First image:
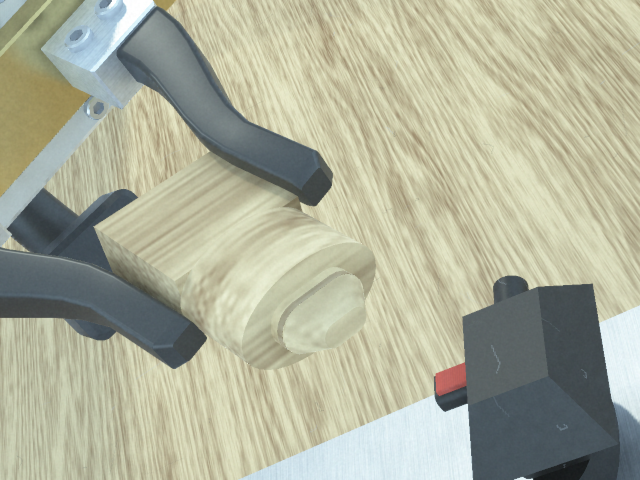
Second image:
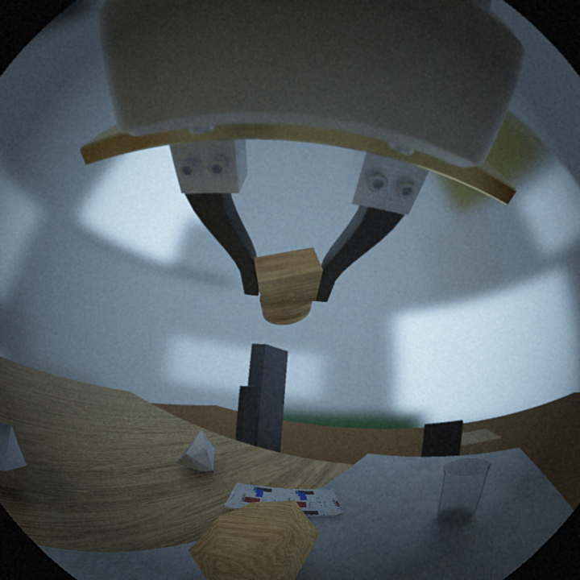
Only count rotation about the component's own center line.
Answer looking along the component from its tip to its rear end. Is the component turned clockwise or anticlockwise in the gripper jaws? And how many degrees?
clockwise, 18°

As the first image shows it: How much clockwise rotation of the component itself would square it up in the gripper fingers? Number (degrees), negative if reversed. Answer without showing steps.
-18

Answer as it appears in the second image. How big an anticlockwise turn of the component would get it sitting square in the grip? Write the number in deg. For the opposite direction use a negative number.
-18
